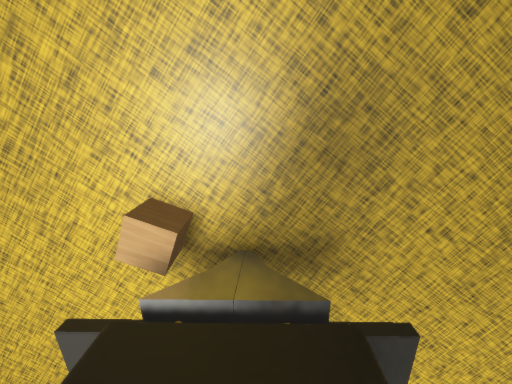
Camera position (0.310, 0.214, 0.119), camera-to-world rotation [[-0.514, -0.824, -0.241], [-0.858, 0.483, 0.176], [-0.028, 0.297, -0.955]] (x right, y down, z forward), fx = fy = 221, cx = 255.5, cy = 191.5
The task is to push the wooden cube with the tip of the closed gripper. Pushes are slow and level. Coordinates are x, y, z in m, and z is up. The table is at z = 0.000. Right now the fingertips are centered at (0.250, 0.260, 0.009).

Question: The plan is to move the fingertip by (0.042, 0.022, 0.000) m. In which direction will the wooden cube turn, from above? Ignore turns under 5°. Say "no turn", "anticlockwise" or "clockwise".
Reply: anticlockwise

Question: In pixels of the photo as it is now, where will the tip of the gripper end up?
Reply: (173, 219)

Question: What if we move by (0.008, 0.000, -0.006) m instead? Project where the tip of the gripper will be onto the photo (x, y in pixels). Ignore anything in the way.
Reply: (239, 242)

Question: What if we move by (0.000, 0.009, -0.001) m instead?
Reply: (232, 265)
